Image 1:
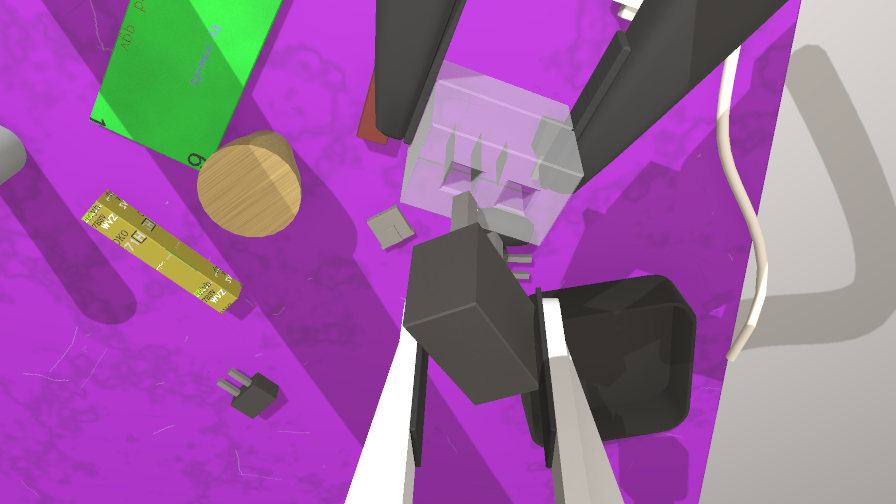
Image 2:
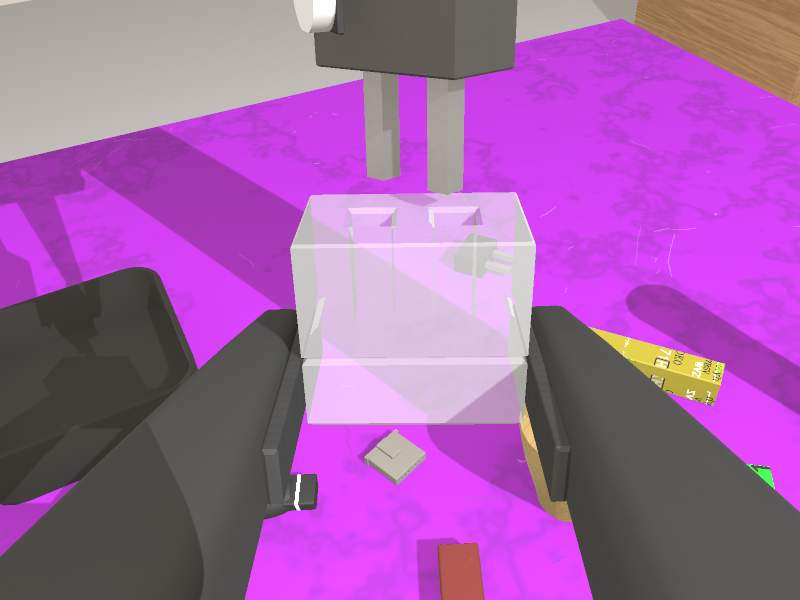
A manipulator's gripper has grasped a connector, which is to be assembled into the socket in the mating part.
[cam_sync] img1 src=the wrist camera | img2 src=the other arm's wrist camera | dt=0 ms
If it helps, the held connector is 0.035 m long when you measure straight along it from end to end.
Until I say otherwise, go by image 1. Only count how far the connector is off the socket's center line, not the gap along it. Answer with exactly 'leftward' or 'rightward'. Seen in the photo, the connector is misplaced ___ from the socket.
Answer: leftward

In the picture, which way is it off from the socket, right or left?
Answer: left

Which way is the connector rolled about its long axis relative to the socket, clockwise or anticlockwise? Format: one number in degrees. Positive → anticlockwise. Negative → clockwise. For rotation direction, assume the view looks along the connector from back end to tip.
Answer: -40.8

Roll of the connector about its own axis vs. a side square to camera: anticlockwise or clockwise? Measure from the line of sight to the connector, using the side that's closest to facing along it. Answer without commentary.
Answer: anticlockwise

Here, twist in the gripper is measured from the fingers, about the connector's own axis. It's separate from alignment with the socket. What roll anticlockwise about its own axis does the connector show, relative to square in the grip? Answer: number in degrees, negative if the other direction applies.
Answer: 26.4

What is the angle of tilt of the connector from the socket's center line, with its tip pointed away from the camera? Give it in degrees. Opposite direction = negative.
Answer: -2.7

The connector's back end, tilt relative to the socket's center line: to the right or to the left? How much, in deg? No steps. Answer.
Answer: left, 1.2°

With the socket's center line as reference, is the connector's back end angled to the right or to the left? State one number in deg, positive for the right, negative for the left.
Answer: -1.2

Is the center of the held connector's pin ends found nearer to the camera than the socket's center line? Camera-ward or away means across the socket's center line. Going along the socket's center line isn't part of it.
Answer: no

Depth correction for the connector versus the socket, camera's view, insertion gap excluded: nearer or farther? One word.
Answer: nearer
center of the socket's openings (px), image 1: (489,190)
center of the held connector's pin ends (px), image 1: (478,220)
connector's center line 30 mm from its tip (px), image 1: (475,335)
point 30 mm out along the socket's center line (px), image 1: (493,295)
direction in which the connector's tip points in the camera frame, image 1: [0.05, -0.69, 0.72]
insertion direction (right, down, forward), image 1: [0.03, -0.66, 0.75]
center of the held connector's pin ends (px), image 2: (413,182)
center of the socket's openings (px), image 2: (412,216)
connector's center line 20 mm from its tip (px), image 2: (411,39)
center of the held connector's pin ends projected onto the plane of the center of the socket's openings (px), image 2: (413,202)
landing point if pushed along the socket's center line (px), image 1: (478,211)
